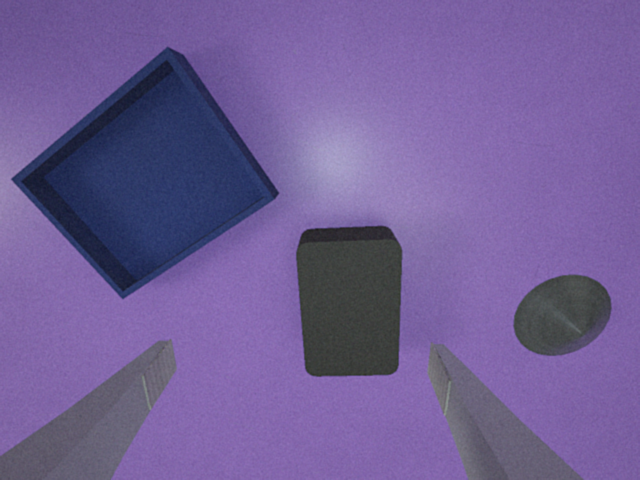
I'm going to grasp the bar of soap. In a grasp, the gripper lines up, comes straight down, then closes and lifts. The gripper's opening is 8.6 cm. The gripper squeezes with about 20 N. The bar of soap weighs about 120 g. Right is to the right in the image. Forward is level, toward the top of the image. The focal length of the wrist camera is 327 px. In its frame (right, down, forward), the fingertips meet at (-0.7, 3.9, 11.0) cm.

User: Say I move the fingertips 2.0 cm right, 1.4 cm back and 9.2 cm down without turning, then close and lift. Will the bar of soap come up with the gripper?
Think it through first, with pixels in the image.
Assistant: Open fingertips: (276, 276) and (416, 277)
Their height above the table: 1.4 cm
Way in: clear.
The fingers overlap it by 1.3 cm from their tips.
Width at the pads: 5.9 cm
Once gripped, the pads press on it head-on.
Weight: about 120 g
Center of mass: (349, 302), 1.8 cm horizontally from the middle of where it's gripped
The pads can hold that.
Answer: Yes.

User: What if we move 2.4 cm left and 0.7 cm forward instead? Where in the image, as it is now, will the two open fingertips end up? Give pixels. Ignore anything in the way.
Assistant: (100, 335) and (356, 338)
